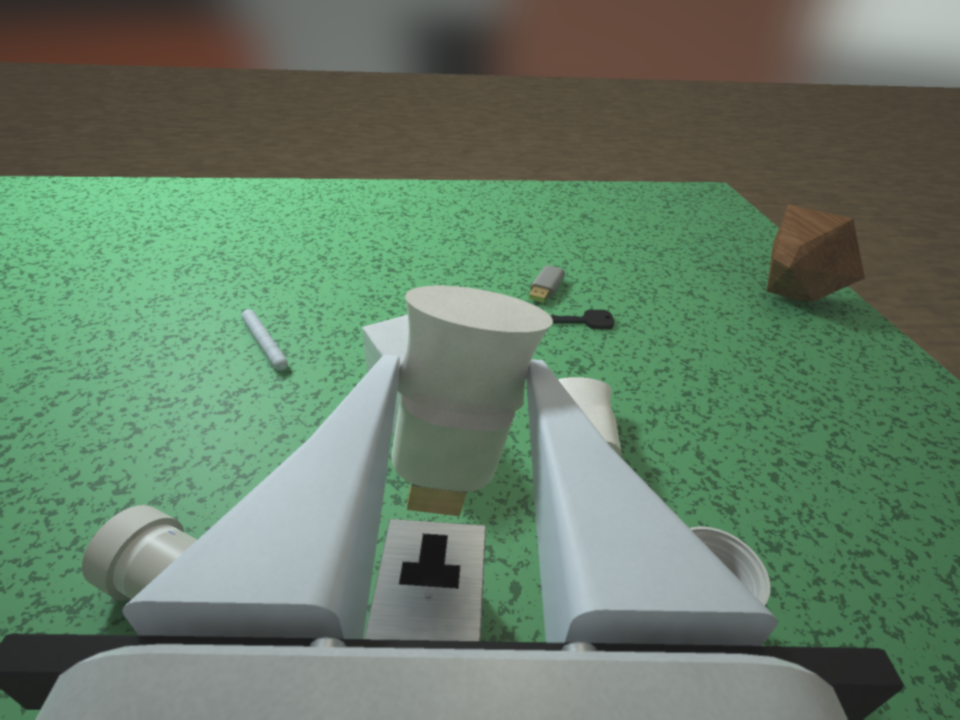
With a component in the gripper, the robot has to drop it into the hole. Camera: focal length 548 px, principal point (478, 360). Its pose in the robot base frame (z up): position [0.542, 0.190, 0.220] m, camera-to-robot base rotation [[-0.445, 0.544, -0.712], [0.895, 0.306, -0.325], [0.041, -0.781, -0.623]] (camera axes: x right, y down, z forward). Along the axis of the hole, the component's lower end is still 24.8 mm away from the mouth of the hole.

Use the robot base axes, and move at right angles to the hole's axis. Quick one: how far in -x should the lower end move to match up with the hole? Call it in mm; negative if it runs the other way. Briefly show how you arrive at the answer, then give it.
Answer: Move right ≈ -1.2 mm, along [-0.51, 0.86, 0.00]
Move away from the camera ≈ -8.5 mm, along [-0.86, -0.51, 0.00]
x: -1.2 × -0.51 + -8.5 × -0.86 = 7.9 mm
Answer: -7.9
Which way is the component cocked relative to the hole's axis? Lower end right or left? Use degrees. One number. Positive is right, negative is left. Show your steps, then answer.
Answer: Lower end at (434, 492)
50 mm back along its center line: (462, 378)
If it were straight, that would be at (432, 374)
The difference has a component of 29.8 px right
At about 3.76 px/mm, that's 29.8 / 3.76 = 7.9 mm
Its top leans asin(7.9 / 50) = 9° that way, so its lower end points left
Answer: -9
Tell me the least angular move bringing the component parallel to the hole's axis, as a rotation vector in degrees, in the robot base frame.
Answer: [9, 3, 0]
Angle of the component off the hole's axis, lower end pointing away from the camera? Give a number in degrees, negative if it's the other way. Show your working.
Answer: Lower end at (434, 492)
50 mm back along its center line: (462, 378)
If it were straight, that would be at (432, 374)
The difference has a component of 3.0 px towards the camera
At about 2.43 px/mm, that's 3.0 / 2.43 = 1.2 mm
Its top leans asin(1.2 / 50) = 1° that way, so its lower end points away from the camera
Answer: 1
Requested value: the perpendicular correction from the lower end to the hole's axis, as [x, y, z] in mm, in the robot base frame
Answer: [7.9, 3.4, 0.0]
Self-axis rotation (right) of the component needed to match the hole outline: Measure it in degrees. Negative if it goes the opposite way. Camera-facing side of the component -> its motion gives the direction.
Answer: -3
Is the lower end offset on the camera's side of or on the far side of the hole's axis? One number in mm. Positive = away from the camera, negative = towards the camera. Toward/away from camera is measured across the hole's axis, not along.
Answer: 8.5
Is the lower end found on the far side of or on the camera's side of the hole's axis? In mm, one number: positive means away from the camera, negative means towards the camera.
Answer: 8.5
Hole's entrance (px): (432, 559)
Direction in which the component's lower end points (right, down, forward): [-0.20, 0.76, 0.62]
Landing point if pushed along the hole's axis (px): (435, 537)
